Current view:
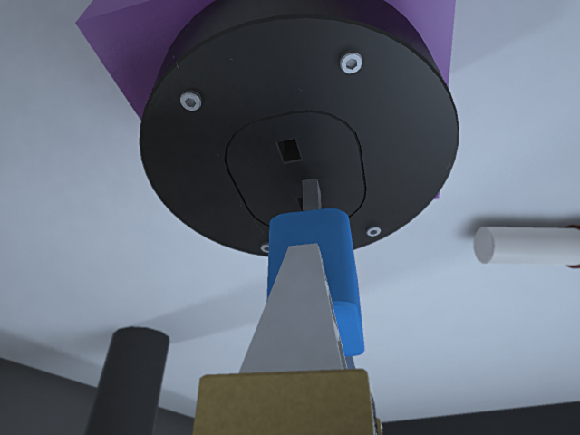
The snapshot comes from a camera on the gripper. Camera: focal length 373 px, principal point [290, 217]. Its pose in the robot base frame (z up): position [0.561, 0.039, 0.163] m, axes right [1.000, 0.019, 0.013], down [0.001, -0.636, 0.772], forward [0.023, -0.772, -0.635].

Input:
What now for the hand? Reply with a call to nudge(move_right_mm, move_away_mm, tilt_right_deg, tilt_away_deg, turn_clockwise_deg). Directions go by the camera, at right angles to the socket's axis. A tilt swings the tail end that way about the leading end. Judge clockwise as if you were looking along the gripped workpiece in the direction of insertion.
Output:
nudge(-4.8, -9.5, 2, -7, -2)

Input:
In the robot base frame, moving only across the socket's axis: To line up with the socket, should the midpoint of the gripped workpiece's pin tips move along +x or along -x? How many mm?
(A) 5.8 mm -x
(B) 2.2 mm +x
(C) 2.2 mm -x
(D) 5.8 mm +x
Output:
A

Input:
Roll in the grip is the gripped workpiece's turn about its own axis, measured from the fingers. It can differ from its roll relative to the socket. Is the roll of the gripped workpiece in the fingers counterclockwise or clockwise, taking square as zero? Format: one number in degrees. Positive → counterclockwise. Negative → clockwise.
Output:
-1

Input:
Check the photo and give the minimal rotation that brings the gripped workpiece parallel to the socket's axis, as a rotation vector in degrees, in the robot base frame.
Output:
[-7, 1, 0]

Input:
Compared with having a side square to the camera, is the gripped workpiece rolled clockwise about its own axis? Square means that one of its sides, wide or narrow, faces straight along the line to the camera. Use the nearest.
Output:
No

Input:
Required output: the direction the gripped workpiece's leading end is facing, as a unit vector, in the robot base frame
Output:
[0.01, 0.12, -0.99]
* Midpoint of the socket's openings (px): [299, 180]
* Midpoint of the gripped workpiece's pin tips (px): [317, 207]
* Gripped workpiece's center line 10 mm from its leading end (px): [318, 236]
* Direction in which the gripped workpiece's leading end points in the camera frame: [0.00, -0.84, 0.54]
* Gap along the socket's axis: 2.1 mm
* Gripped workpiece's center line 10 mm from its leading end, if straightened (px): [319, 234]
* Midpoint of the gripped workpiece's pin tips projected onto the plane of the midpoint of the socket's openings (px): [317, 202]
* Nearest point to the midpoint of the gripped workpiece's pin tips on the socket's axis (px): [299, 186]
